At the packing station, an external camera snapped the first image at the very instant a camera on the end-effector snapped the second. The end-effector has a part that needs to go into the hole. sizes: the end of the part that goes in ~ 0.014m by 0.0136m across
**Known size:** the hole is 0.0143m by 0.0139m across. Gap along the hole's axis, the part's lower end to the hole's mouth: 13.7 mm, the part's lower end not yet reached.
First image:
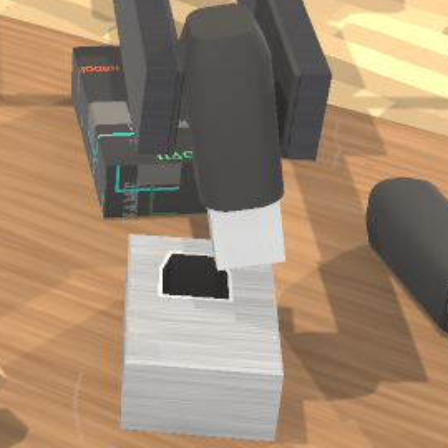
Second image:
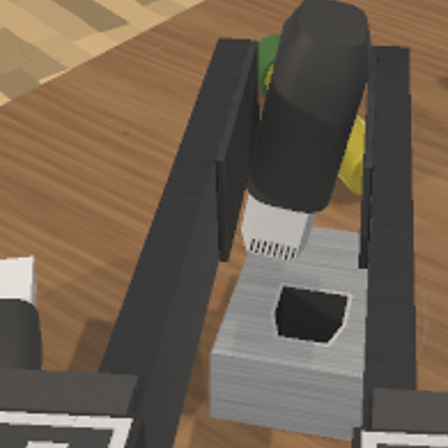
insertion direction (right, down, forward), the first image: [0.00, 0.87, 0.50]
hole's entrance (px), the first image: (195, 275)

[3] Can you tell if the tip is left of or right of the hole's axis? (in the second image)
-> left

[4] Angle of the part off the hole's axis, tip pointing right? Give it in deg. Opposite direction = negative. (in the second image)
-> -10

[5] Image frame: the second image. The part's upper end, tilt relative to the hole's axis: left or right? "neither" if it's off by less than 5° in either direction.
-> right
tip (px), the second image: (274, 232)
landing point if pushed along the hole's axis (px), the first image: (239, 299)

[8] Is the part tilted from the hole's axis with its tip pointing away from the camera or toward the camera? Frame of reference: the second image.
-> away

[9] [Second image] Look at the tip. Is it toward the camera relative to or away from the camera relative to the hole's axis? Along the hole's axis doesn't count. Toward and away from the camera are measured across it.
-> away
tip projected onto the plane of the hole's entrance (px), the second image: (272, 284)
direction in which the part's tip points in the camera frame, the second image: [-0.24, 0.81, 0.54]
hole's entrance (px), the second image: (309, 314)
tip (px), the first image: (246, 247)
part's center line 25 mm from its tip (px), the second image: (300, 138)

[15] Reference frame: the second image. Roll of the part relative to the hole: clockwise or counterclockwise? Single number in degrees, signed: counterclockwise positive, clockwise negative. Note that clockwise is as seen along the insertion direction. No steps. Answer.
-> 6

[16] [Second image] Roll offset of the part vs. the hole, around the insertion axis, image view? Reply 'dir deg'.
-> ccw 6
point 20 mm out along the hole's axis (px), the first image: (202, 199)
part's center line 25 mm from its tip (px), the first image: (234, 142)
